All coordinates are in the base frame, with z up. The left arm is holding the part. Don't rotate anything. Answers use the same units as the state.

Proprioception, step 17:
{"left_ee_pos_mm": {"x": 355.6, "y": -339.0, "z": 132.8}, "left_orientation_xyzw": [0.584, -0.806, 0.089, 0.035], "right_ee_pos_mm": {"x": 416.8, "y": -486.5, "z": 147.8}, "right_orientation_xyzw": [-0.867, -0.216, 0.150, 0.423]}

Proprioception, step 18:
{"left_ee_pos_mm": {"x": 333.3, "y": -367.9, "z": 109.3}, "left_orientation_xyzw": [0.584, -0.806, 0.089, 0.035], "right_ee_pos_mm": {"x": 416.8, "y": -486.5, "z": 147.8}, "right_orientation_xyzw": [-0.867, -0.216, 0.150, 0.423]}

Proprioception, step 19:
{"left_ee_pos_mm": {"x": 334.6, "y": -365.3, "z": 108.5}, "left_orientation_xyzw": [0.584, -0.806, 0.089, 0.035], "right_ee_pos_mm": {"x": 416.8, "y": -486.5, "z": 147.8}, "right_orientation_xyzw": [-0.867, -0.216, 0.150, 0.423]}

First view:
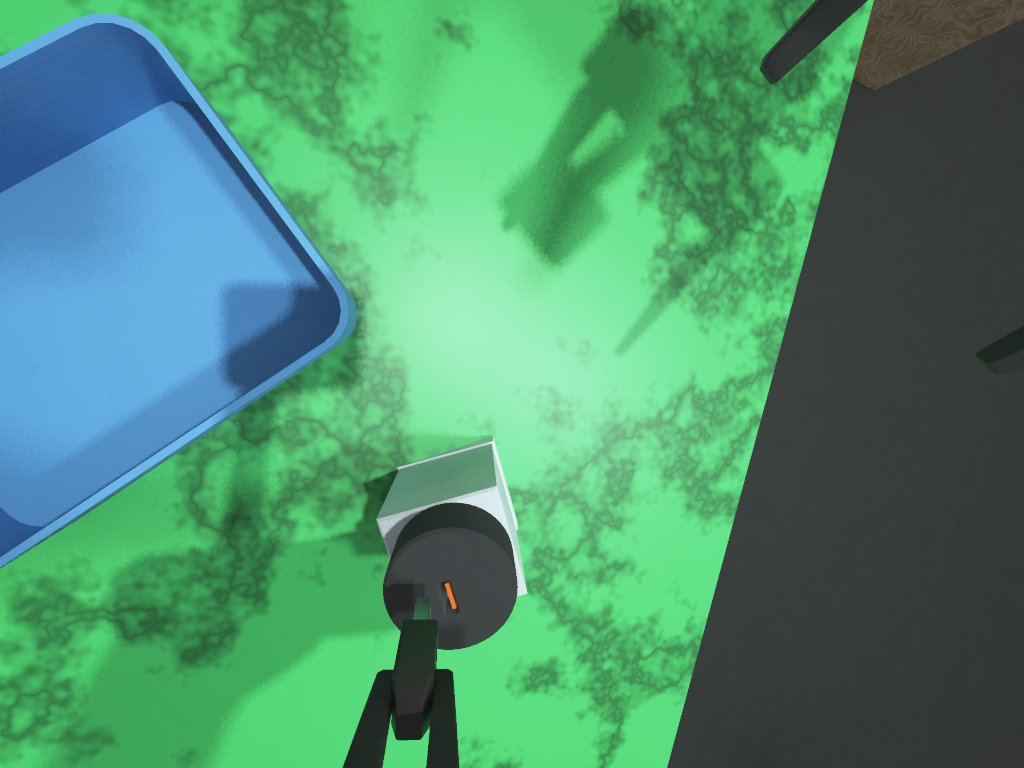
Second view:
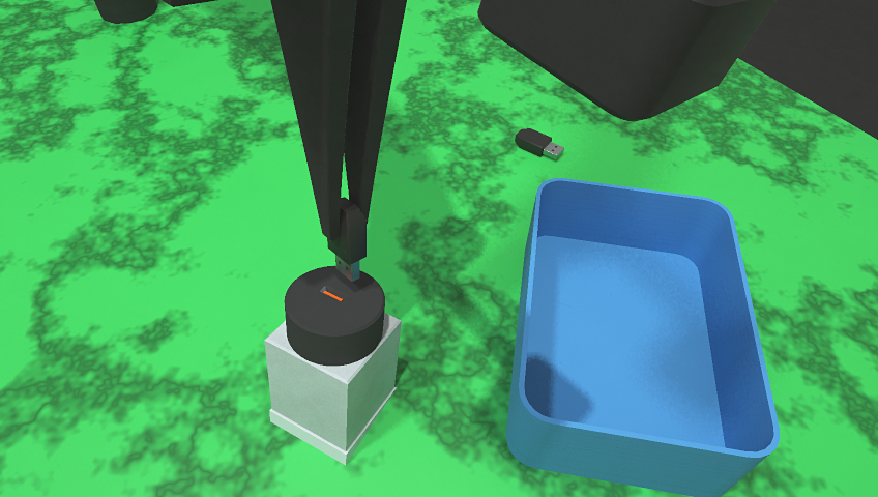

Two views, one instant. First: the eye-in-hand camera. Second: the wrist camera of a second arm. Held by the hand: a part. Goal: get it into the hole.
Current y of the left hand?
-365.3 mm
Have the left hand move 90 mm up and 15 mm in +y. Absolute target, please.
{"x": 334.6, "y": -350.3, "z": 198.5}
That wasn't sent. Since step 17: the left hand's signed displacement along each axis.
{"x": -21.0, "y": -26.3, "z": -24.3}
